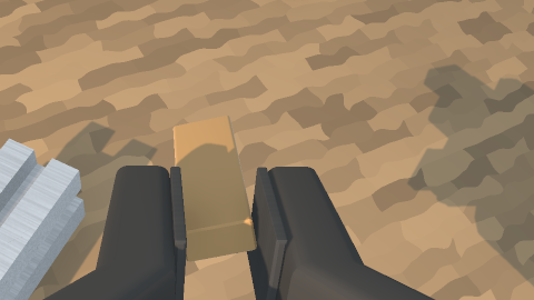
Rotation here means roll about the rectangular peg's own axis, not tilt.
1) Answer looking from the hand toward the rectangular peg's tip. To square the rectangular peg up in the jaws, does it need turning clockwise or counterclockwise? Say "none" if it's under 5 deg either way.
clockwise
